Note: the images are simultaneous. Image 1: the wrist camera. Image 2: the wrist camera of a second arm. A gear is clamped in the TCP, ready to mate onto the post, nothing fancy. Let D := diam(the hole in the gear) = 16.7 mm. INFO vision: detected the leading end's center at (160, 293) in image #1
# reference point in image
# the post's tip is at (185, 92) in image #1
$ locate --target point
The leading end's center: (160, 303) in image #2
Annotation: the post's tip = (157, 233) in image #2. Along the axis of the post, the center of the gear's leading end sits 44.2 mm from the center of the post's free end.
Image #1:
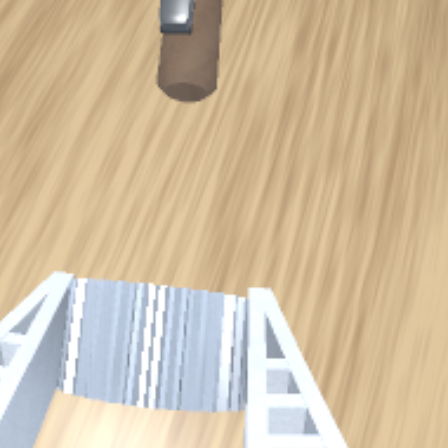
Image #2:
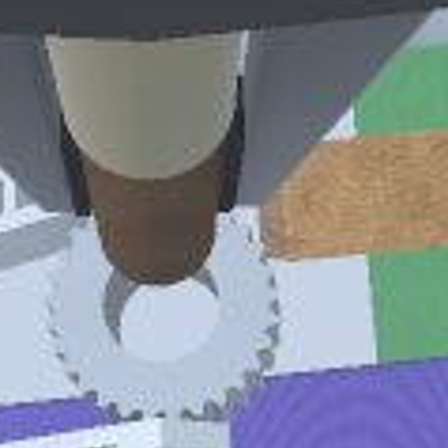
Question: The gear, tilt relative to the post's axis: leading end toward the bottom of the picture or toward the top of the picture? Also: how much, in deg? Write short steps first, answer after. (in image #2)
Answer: Leading end at (160, 303)
20 mm back along its center line: (171, 326)
If it were straight, that would be at (162, 330)
The difference has a component of 3.4 px toward the top of the picture
At about 6.37 px/mm, that's 3.4 / 6.37 = 0.5 mm
Its rear end leans asin(0.5 / 20) = 1° that way, so its leading end points toward the bottom of the picture
Final answer: down, 1°

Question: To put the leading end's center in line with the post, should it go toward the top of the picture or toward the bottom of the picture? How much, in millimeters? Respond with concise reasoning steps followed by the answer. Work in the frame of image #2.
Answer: Leading end at (160, 303), post at (157, 233)
Gap along the axis ≈ 44.2 mm
Pushed straight on, it lands at (154, 221)
Its miss has a component of 12.4 px toward the top of the picture
Scale that way ≈ 8.58 px/mm
Offset = 12.4 / 8.58 = 1.4 mm
Final answer: down, 1.4 mm

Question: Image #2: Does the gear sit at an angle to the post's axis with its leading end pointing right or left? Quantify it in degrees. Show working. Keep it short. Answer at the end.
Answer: Leading end at (160, 303)
20 mm back along its center line: (171, 326)
If it were straight, that would be at (162, 330)
The difference has a component of 9.4 px right
At about 6.44 px/mm, that's 9.4 / 6.44 = 1.5 mm
Its rear end leans asin(1.5 / 20) = 4° that way, so its leading end points left
Final answer: left, 4°

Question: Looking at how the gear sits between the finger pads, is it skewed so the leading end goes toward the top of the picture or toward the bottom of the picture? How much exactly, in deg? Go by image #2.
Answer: down, 1°
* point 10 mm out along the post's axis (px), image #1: (182, 134)
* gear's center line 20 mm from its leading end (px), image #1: (150, 394)
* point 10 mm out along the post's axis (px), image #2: (158, 254)
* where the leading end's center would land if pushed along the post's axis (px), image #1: (179, 91)

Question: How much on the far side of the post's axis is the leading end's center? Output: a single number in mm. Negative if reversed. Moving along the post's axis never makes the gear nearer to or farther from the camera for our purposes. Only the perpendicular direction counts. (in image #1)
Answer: -0.1
